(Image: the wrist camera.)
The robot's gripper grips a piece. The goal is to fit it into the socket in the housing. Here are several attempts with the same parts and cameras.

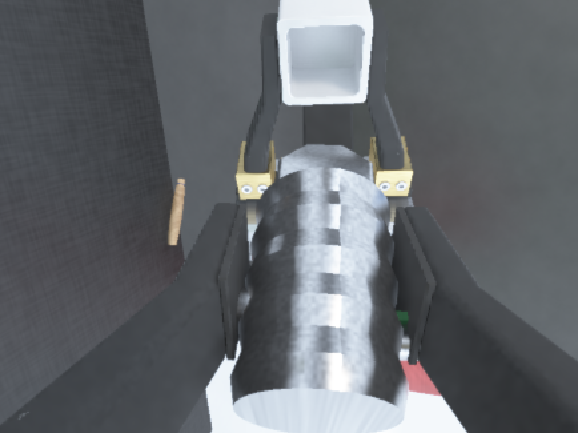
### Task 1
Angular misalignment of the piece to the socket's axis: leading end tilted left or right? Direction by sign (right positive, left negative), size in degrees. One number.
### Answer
3

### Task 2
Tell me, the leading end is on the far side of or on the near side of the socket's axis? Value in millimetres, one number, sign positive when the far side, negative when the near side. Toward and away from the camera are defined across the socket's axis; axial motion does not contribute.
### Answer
2.4
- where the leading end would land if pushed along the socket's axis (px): [320, 71]
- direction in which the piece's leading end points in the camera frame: [0.06, -0.80, 0.60]

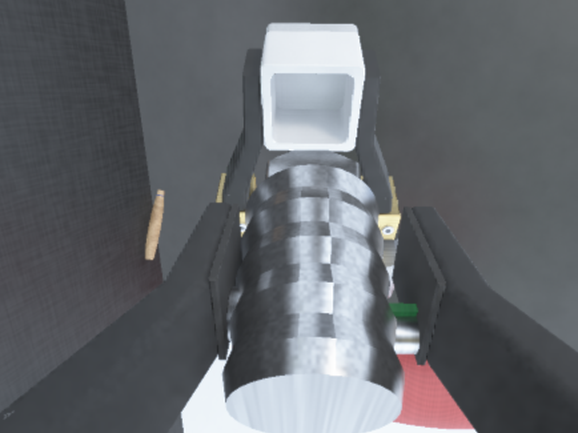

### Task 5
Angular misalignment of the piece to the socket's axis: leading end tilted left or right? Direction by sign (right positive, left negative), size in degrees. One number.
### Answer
0

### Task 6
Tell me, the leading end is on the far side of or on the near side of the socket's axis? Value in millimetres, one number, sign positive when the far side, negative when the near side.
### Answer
0.0
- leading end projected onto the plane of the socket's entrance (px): [310, 111]
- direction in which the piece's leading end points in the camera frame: [0.03, -0.75, 0.66]

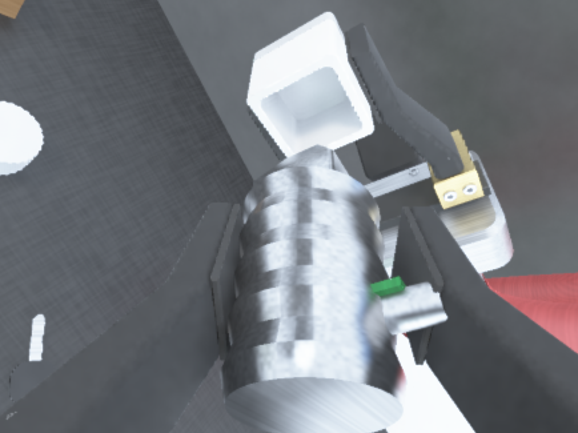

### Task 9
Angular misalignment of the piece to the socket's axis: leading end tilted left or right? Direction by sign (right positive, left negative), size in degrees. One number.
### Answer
0

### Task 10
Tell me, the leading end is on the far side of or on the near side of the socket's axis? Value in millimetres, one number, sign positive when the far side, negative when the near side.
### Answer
-1.2
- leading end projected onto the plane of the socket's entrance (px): [310, 113]
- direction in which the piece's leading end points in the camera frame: [0.02, -0.76, 0.65]

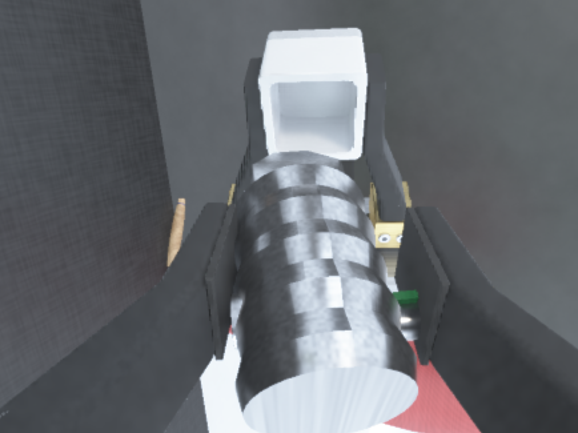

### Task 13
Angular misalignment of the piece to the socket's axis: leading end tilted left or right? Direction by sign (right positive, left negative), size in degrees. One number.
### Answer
-9

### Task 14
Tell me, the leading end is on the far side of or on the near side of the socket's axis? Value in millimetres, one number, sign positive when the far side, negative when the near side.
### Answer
1.4
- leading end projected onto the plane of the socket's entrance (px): [294, 123]
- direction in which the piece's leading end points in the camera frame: [-0.11, -0.74, 0.67]

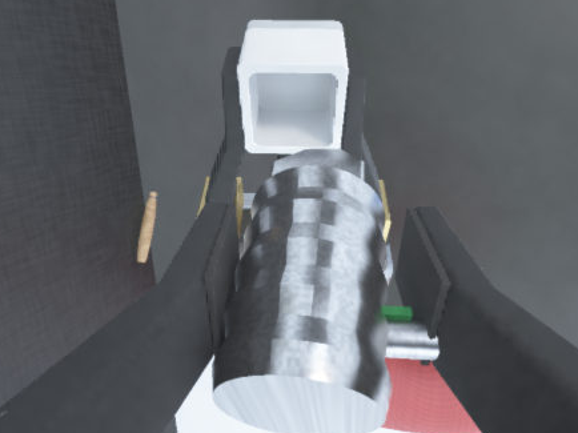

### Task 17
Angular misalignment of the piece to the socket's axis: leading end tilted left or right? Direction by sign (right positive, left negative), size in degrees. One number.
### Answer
5

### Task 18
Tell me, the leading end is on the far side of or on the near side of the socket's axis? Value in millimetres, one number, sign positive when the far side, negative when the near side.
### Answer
3.2
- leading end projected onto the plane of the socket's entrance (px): [321, 121]
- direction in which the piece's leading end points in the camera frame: [0.11, -0.76, 0.64]

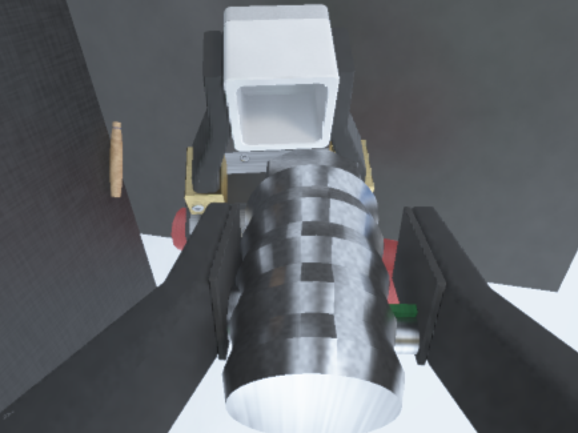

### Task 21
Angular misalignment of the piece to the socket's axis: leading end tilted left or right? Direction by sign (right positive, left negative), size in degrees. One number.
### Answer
4

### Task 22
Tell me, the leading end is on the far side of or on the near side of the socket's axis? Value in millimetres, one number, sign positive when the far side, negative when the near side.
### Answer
-0.5
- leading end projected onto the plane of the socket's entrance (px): [305, 114]
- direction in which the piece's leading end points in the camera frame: [0.03, -0.75, 0.66]

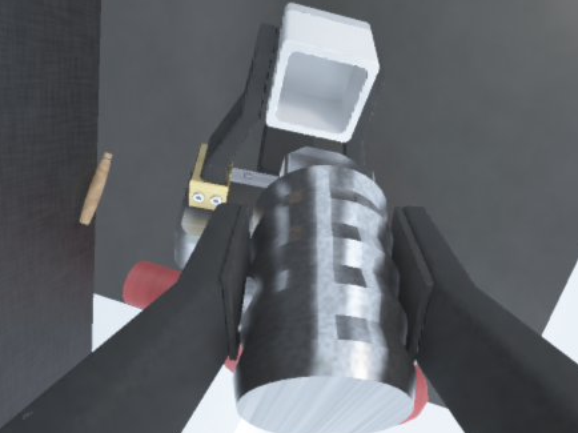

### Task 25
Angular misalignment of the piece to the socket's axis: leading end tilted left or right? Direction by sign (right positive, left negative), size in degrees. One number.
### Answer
0

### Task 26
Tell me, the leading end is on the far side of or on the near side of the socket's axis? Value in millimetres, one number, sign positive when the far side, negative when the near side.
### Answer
0.8
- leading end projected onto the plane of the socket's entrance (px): [316, 98]
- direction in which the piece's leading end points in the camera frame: [0.03, -0.76, 0.65]

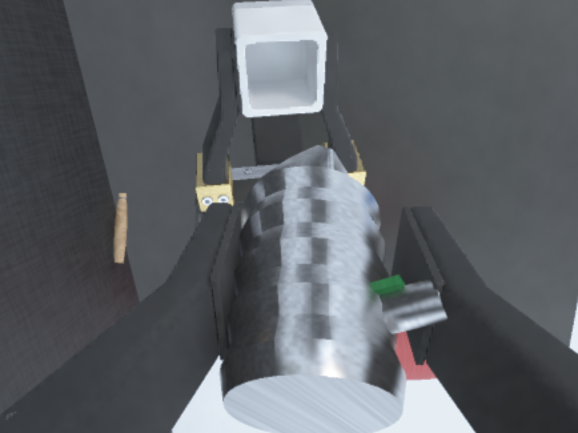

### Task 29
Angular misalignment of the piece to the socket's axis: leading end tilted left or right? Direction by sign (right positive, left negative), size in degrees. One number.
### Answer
9

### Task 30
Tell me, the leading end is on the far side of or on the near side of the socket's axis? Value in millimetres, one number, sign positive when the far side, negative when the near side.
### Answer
-0.7
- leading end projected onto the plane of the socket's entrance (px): [288, 74]
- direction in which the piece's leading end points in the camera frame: [0.03, -0.75, 0.66]
